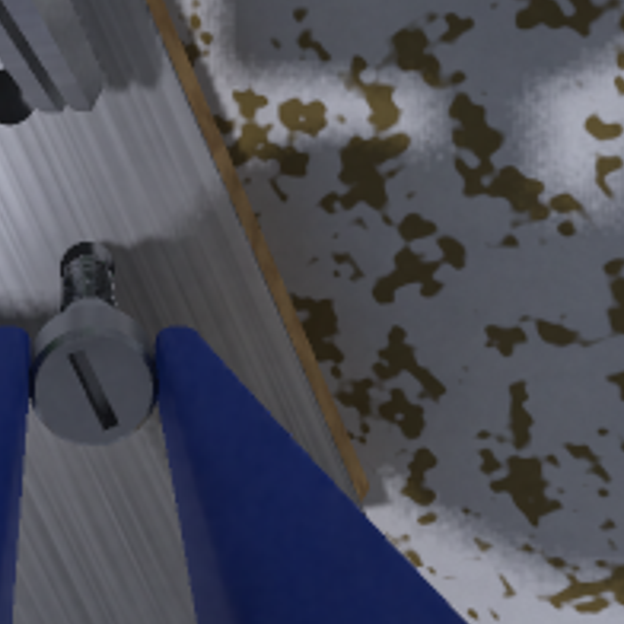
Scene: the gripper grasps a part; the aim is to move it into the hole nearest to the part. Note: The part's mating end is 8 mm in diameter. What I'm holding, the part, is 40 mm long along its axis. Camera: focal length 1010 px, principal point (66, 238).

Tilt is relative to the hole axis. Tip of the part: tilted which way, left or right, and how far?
3.7° to the right
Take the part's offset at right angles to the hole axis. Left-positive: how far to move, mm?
-1 mm
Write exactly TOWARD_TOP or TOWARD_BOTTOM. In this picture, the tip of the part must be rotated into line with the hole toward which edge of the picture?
TOWARD_BOTTOM
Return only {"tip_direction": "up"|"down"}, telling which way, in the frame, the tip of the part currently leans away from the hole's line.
{"tip_direction": "up"}
